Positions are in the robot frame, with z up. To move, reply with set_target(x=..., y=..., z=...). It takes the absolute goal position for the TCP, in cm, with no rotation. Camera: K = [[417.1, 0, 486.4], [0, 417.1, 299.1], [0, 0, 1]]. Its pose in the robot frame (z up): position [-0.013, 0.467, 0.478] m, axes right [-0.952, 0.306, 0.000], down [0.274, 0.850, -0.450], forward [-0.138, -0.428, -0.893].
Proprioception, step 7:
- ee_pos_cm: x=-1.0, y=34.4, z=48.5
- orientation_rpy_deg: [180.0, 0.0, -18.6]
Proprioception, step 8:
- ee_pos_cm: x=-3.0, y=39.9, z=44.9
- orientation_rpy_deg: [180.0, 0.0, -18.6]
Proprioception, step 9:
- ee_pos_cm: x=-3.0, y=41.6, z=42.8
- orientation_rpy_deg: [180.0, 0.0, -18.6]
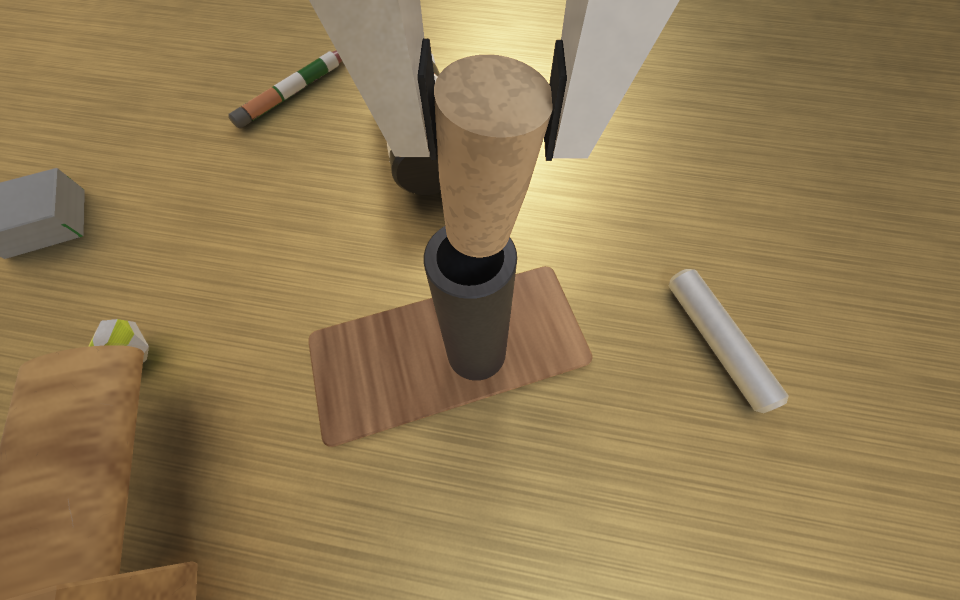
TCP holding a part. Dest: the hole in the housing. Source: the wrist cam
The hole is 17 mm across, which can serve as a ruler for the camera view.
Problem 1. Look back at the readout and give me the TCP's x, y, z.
x=-3.0, y=41.6, z=42.8

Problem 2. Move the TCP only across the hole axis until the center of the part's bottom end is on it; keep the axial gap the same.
set_target(x=-2.9, y=41.3, z=42.8)

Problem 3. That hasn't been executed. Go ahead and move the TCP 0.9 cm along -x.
set_target(x=-3.9, y=41.6, z=42.8)

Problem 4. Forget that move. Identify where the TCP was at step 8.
x=-3.0, y=39.9, z=44.9
